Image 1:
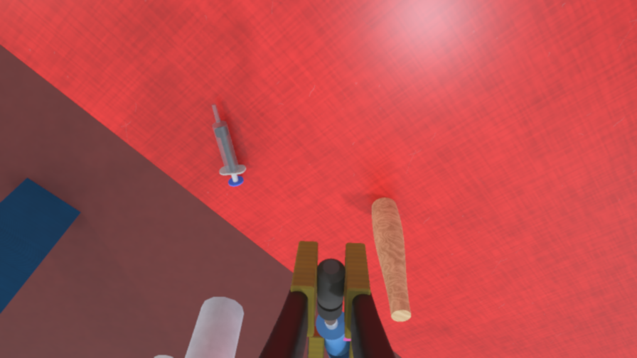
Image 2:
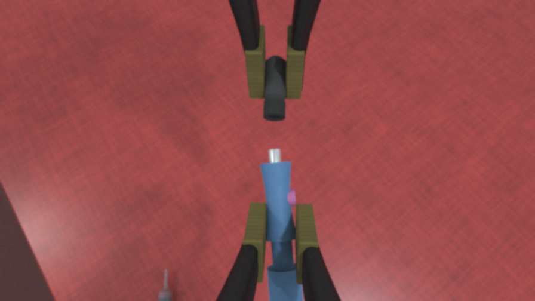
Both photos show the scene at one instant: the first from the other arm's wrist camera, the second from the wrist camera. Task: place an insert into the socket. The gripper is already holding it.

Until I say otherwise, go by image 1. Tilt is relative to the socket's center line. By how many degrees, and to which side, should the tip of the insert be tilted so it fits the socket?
6° to the right
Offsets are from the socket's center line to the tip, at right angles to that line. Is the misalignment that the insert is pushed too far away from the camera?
Yes
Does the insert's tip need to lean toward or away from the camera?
It needs to lean away from the camera.
